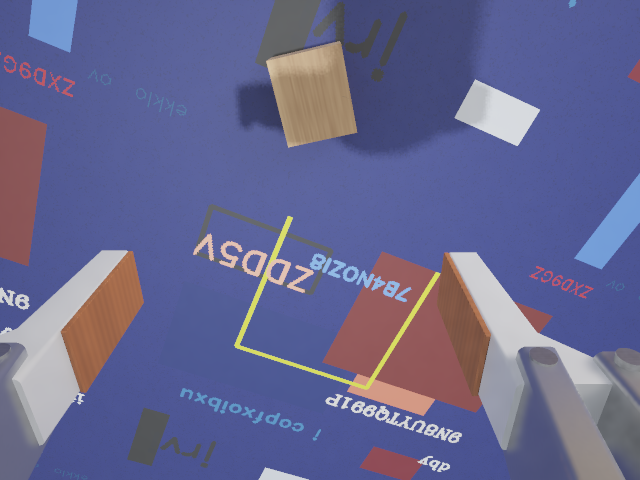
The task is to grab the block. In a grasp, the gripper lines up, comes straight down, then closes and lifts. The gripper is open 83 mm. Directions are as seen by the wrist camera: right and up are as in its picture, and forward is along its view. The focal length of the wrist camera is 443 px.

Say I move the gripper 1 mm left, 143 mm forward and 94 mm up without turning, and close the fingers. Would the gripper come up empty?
No.

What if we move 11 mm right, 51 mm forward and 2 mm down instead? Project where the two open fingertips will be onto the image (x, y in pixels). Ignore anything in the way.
(221, 270) and (433, 271)

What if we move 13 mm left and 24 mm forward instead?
(128, 271) and (380, 272)

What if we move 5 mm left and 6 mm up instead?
(119, 257) and (420, 258)

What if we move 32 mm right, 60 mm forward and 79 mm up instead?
(277, 73) and (479, 73)

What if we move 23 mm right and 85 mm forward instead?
(262, 262) and (440, 262)

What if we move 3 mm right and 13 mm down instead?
(150, 324) and (451, 326)

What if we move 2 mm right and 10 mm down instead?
(145, 315) and (445, 317)

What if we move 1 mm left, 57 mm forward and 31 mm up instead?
(193, 190) and (399, 190)
